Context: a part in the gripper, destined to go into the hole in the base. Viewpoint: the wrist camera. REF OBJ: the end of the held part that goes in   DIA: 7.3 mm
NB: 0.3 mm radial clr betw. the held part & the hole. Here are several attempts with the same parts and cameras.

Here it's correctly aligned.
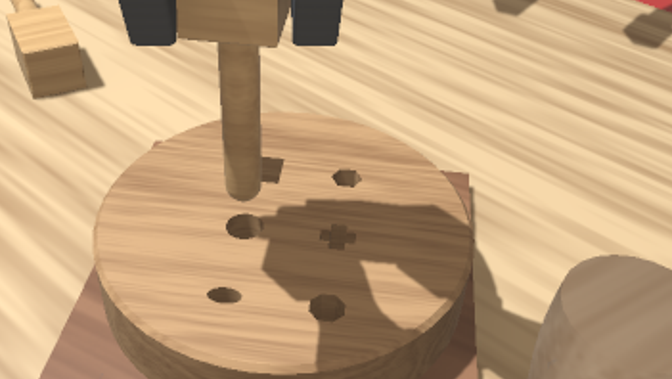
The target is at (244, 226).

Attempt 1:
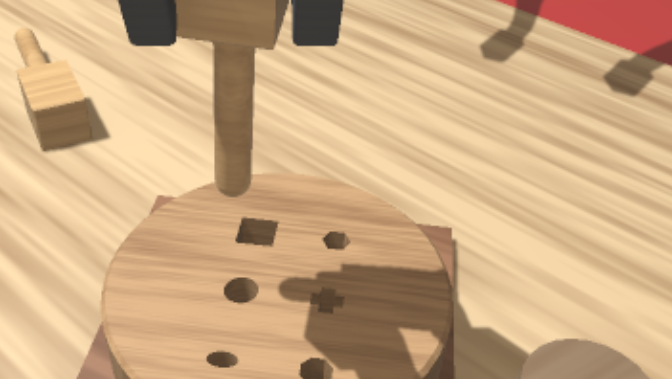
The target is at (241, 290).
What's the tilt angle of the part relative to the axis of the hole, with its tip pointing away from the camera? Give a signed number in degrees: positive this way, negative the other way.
+2

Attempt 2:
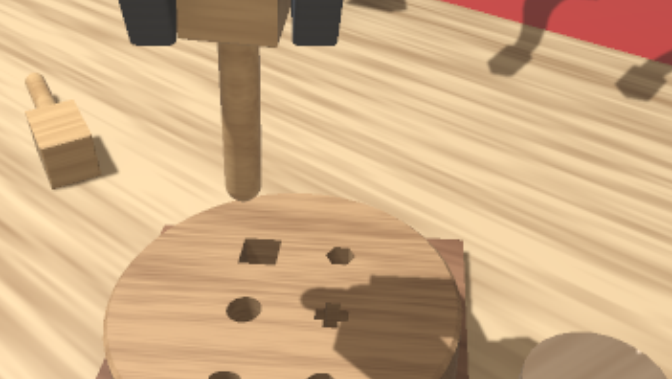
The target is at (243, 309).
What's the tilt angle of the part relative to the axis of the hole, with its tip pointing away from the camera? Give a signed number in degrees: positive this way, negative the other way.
+4

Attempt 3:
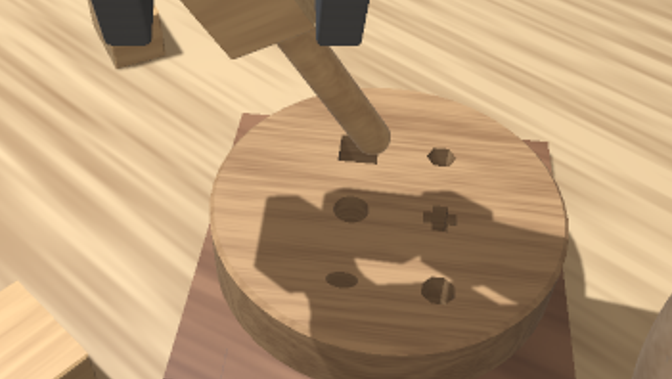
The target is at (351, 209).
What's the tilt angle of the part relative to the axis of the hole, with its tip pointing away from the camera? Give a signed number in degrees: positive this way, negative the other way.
+8

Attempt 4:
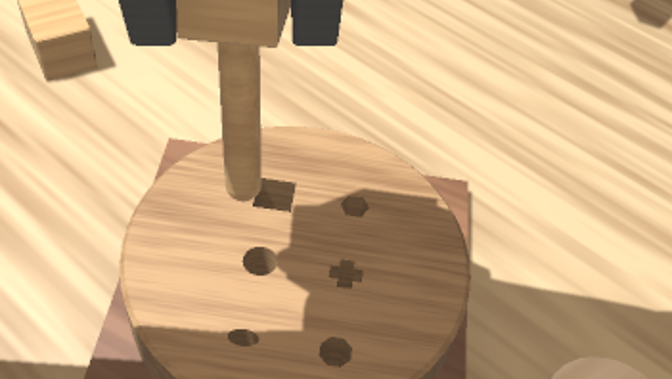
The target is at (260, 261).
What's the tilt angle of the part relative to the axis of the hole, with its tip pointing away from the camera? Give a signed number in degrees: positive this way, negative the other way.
-11

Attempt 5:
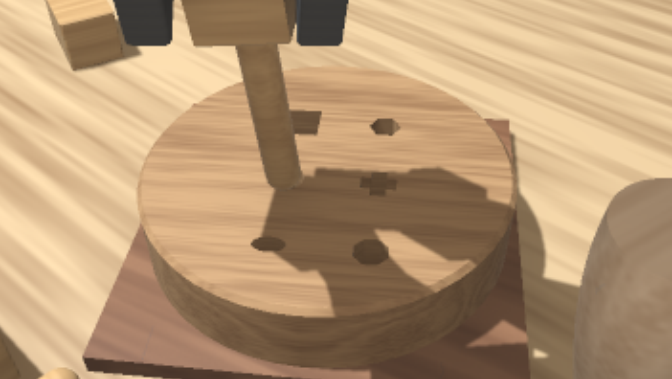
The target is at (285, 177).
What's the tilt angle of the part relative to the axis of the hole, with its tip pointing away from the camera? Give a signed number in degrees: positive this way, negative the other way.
+2

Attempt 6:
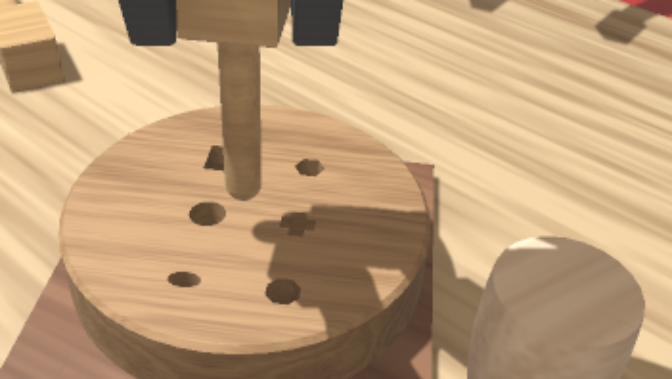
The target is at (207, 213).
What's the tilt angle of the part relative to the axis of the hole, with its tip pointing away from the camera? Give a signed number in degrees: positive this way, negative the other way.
0

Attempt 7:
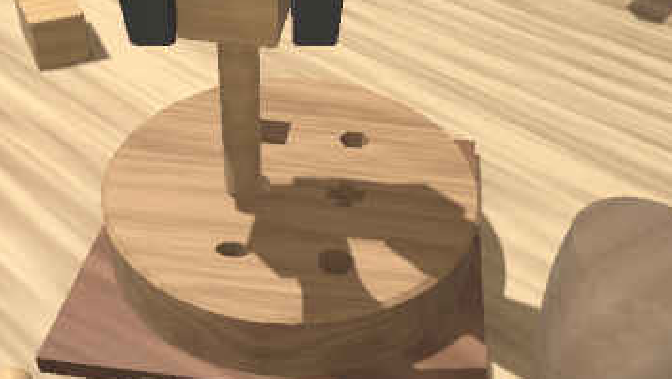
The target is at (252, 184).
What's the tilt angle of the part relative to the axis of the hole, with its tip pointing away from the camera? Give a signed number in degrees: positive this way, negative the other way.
0
